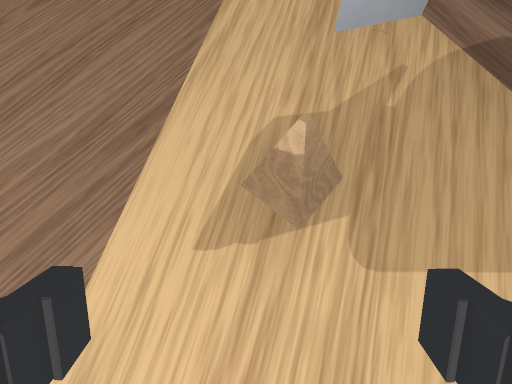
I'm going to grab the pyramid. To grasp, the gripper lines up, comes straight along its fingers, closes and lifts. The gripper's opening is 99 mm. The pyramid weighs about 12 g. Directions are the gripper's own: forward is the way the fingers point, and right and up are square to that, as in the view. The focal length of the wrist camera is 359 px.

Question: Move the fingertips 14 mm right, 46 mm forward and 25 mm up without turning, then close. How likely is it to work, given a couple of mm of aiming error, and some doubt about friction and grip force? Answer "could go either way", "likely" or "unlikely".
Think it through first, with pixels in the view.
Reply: Open fingertips: (166, 184) and (412, 186)
Their height above the table: 18 mm
Way in: clear.
The fingers overlap it by 10 mm from their tips.
They meet a corner or a slope.
That's too steep for friction to hold.
Answer: unlikely
